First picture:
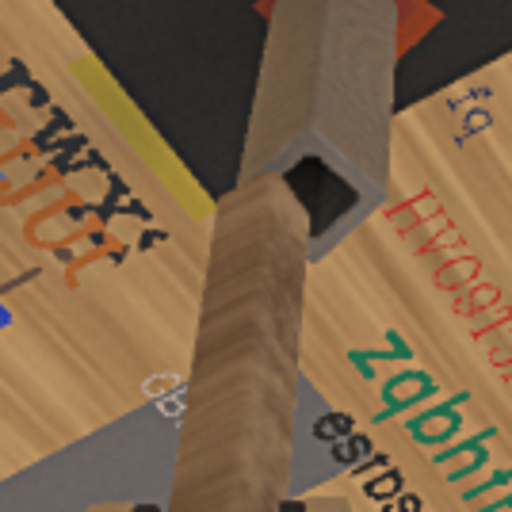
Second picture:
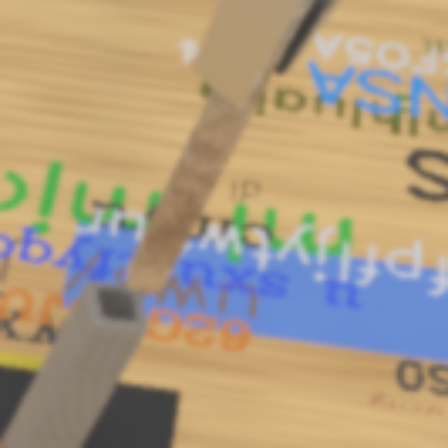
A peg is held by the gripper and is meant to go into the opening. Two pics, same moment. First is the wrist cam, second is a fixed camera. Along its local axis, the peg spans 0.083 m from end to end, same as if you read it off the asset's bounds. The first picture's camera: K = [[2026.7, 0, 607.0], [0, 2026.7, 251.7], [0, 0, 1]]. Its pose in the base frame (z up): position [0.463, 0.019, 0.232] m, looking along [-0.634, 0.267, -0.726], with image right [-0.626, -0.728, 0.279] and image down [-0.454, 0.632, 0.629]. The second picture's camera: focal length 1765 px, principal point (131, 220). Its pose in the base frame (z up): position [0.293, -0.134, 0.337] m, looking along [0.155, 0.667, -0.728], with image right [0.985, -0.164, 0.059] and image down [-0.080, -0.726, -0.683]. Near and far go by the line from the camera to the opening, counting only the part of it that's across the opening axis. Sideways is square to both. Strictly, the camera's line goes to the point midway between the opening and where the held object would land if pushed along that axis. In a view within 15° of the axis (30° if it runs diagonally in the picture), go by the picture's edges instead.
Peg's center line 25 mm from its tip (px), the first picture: (249, 334)
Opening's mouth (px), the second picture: (117, 304)
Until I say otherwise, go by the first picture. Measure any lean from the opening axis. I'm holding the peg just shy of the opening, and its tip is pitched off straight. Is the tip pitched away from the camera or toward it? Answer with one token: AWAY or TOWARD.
TOWARD
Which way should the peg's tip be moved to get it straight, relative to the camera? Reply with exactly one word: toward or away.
away
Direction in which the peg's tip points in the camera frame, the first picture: [-0.09, -0.49, 0.87]
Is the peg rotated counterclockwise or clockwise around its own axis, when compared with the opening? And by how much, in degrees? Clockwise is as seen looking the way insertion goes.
Clockwise, 15 degrees
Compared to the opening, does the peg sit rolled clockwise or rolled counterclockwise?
Clockwise
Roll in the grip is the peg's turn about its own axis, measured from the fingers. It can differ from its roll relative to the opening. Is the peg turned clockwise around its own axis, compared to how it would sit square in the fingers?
No
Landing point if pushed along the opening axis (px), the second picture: (134, 297)
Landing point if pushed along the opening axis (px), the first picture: (267, 188)
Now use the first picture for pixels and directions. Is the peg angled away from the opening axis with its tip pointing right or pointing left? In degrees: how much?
Left, 1 degree
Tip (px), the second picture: (143, 279)
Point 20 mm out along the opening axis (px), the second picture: (153, 240)
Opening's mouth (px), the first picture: (311, 197)
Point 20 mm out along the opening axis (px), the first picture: (300, 284)
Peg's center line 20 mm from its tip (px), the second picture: (176, 213)
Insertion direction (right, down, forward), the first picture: [-0.07, -0.46, 0.89]
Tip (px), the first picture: (263, 211)
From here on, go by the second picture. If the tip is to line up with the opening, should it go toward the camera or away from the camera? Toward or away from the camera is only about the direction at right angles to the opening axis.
Toward
